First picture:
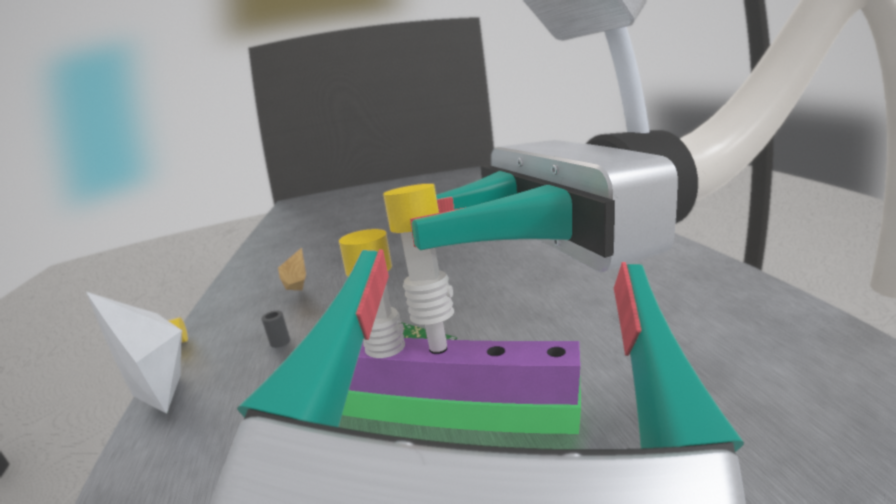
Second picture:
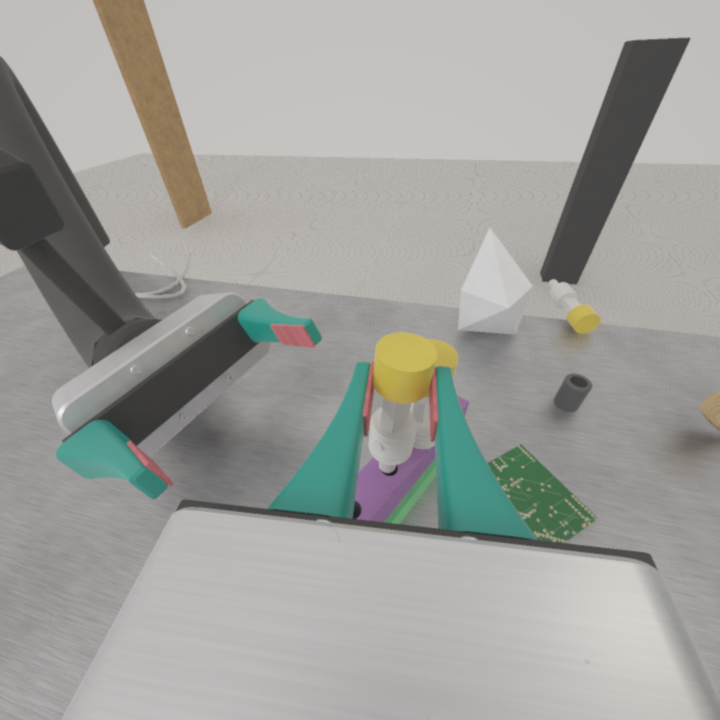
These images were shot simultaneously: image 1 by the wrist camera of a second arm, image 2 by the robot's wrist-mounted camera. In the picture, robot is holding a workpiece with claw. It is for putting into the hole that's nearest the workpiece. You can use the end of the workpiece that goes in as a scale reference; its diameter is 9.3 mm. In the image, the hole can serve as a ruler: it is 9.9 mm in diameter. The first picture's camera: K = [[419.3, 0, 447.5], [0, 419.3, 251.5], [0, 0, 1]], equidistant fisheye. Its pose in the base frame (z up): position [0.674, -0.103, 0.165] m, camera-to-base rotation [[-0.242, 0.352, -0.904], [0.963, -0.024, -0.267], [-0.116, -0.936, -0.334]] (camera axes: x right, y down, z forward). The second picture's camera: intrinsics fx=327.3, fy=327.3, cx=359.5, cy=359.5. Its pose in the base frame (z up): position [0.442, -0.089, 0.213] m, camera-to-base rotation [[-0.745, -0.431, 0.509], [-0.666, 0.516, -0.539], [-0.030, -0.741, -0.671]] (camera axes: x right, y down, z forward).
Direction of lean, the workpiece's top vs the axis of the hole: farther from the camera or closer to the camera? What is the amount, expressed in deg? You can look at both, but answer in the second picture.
farther, 1°

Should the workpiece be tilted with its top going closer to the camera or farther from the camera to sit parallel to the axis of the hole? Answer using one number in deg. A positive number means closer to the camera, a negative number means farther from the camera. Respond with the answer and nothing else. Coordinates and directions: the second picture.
1

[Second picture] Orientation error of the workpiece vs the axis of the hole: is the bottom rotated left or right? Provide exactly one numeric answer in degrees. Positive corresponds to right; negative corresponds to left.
-4

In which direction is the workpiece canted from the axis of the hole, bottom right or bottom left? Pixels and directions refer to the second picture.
left

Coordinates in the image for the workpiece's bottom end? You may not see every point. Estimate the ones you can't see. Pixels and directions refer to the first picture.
(438, 347)

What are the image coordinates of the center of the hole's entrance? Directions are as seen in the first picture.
(438, 349)

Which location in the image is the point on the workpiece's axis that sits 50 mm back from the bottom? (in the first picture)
(421, 257)

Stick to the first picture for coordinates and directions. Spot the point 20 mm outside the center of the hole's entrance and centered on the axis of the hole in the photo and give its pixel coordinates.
(433, 316)

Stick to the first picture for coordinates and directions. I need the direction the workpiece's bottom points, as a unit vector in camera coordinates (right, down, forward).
[0.16, 0.95, 0.28]

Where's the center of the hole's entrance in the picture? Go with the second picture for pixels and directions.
(389, 468)

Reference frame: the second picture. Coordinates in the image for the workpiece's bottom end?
(386, 465)

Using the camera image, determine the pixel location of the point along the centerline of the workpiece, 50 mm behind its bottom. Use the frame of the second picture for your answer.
(396, 406)

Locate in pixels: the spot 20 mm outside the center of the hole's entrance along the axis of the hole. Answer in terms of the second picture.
(390, 448)

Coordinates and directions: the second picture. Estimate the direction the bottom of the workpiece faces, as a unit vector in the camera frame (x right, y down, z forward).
[-0.04, 0.75, 0.66]

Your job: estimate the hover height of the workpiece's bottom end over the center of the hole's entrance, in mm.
2.2 mm

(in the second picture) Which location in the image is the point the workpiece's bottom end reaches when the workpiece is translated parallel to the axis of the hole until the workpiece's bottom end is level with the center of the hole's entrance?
(386, 467)

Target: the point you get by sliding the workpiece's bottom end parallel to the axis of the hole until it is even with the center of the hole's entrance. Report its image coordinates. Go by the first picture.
(438, 350)

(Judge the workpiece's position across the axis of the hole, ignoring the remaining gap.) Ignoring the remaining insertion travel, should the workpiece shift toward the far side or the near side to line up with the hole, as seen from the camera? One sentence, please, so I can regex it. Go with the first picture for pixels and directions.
It should shift toward the far side.

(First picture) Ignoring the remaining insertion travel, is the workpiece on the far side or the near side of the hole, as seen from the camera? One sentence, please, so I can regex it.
It is on the near side.

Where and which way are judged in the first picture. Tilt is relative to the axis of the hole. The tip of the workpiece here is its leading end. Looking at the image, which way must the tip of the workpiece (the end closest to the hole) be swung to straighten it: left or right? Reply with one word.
left

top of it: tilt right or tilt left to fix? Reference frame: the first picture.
right
